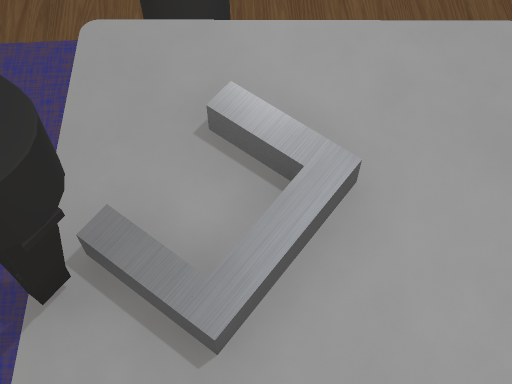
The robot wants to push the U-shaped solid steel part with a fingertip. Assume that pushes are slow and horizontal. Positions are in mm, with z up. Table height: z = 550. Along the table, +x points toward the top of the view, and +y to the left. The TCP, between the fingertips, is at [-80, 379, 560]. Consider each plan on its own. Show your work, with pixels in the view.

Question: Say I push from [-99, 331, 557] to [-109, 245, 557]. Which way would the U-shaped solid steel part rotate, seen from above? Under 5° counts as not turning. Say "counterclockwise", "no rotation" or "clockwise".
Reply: Center of mass: [240, 217]
Path: [130, 318] to [283, 335]
Looking along the push, its line passes 68 mm right of the center of mass.
Pushing on the right turns it counterclockwise.
Answer: counterclockwise

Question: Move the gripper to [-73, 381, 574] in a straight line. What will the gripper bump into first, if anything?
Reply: Path of the gripper's tip: [48, 284] to [40, 263]
Height above the table: 10 mm to 24 mm
Nothing is in the way.
Answer: Nothing

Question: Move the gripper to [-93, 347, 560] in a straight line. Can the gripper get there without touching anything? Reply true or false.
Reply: Path of the gripper's tip: [48, 284] to [102, 305]
Height above the table: 10 mm to 10 mm
Nothing is in the way.
Answer: true
